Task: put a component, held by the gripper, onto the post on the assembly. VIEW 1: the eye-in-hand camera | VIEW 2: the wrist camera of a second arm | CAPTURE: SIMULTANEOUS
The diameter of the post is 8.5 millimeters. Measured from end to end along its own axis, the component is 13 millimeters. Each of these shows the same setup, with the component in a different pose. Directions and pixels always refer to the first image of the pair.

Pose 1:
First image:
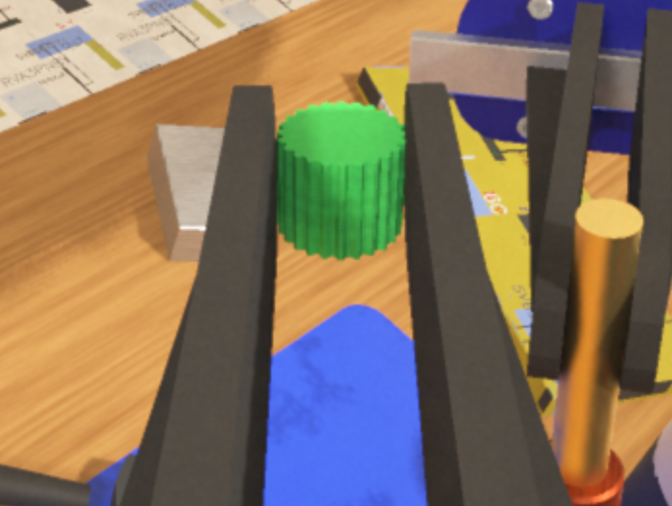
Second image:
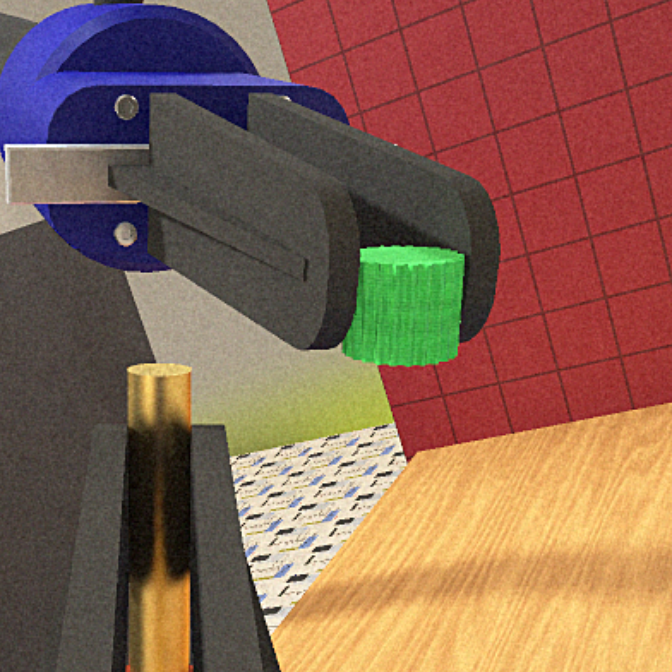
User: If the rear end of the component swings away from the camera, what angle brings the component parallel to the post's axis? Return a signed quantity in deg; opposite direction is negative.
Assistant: -3
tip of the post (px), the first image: [609, 218]

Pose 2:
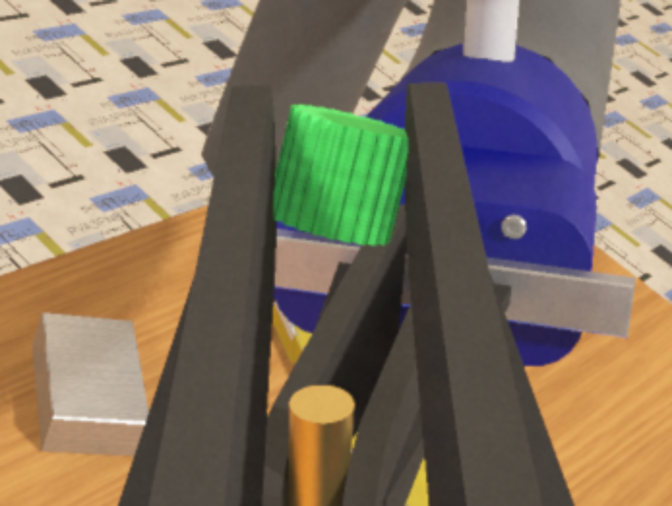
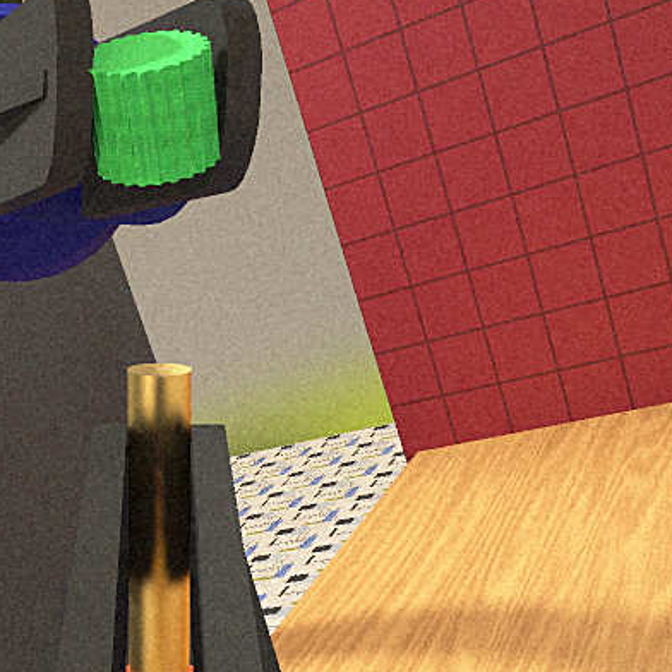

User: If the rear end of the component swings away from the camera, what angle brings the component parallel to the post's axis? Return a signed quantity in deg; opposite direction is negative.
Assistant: -17
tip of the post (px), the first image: [321, 403]

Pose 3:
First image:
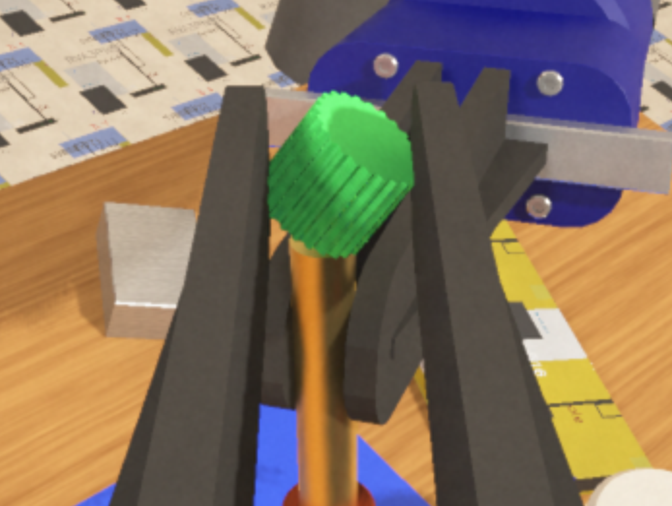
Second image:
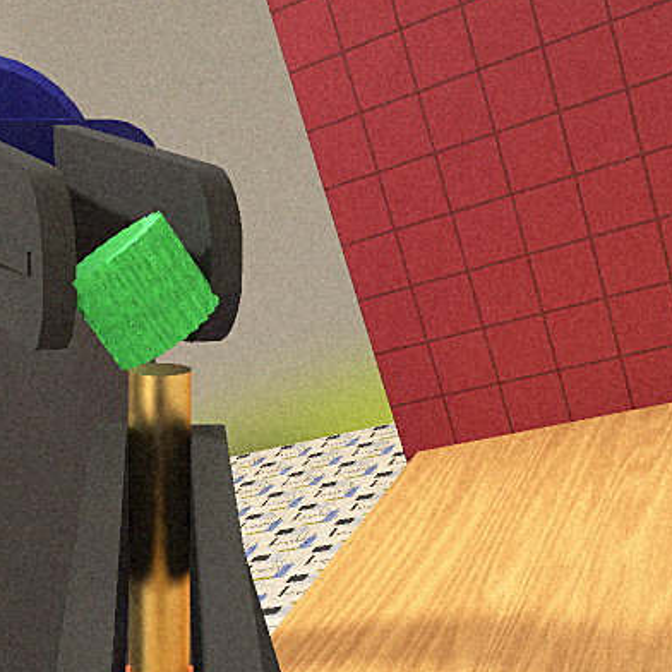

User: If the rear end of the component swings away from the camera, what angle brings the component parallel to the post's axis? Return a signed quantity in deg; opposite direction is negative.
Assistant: 6
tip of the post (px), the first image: [322, 239]

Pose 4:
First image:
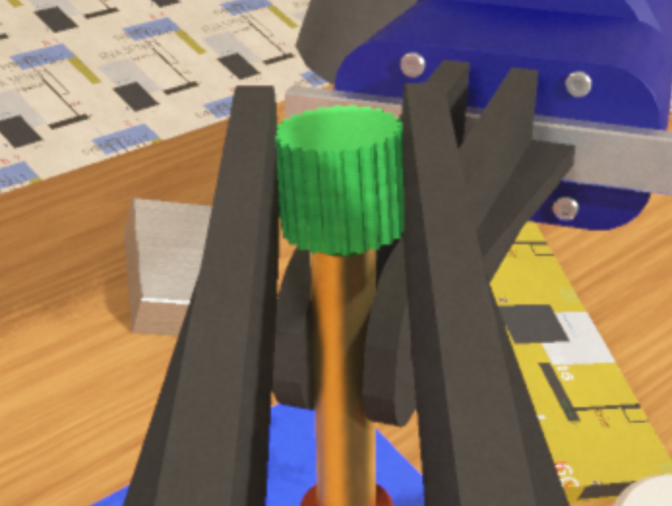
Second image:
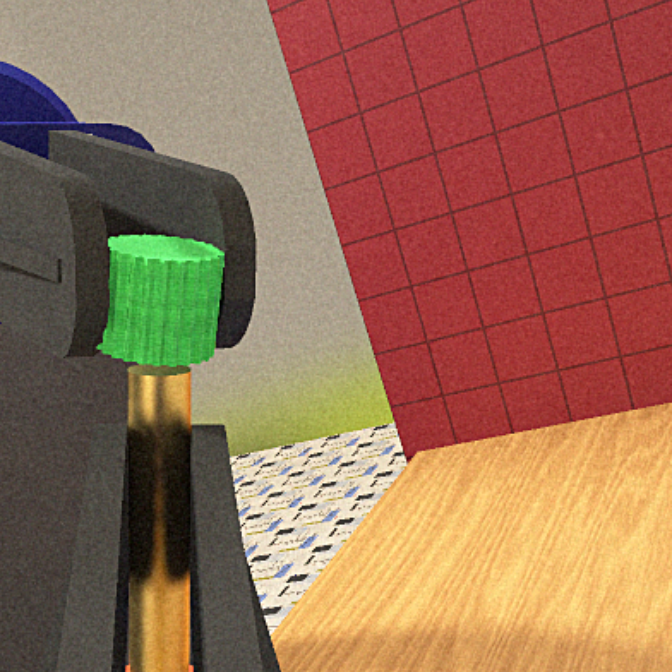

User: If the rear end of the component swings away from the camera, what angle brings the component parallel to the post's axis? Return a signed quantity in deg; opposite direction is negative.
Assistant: -7
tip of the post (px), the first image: [342, 239]

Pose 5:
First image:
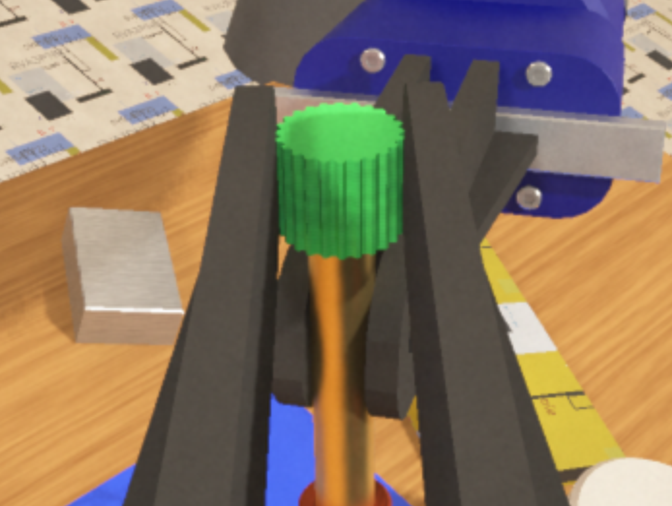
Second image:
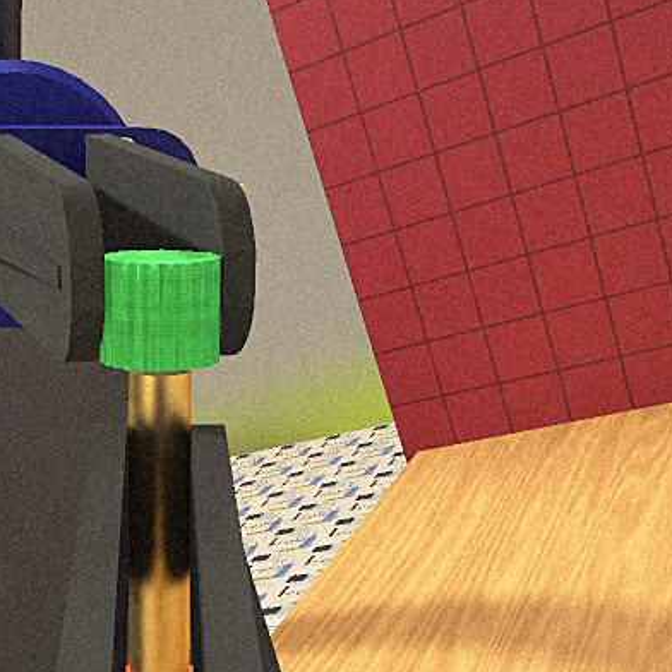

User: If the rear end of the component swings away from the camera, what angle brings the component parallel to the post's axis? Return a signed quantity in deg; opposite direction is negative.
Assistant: 0
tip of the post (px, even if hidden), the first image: [341, 234]

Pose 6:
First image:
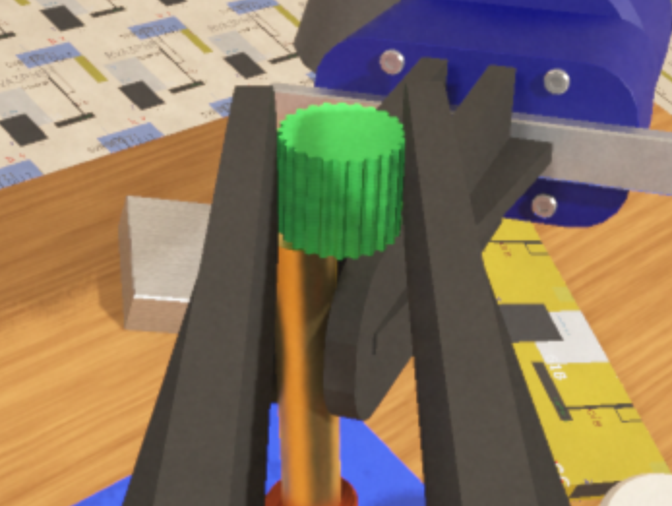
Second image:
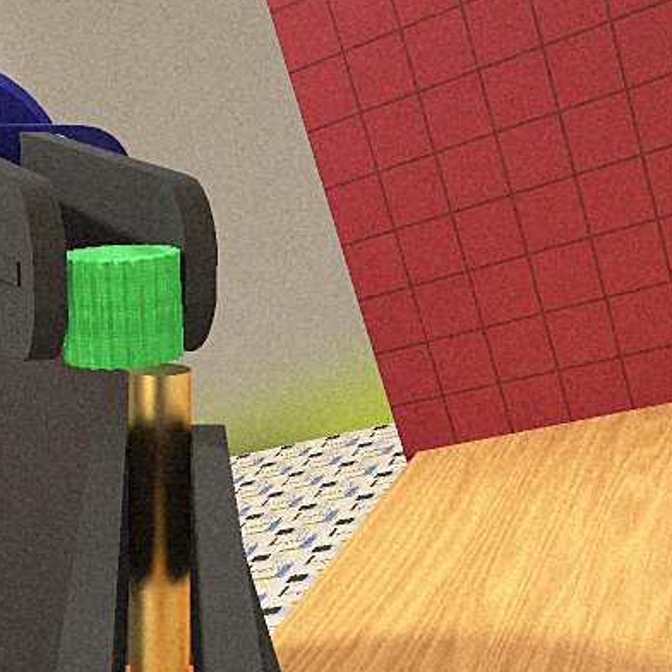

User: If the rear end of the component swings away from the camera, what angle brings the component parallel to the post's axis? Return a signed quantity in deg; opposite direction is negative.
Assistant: 0
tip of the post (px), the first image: [303, 233]
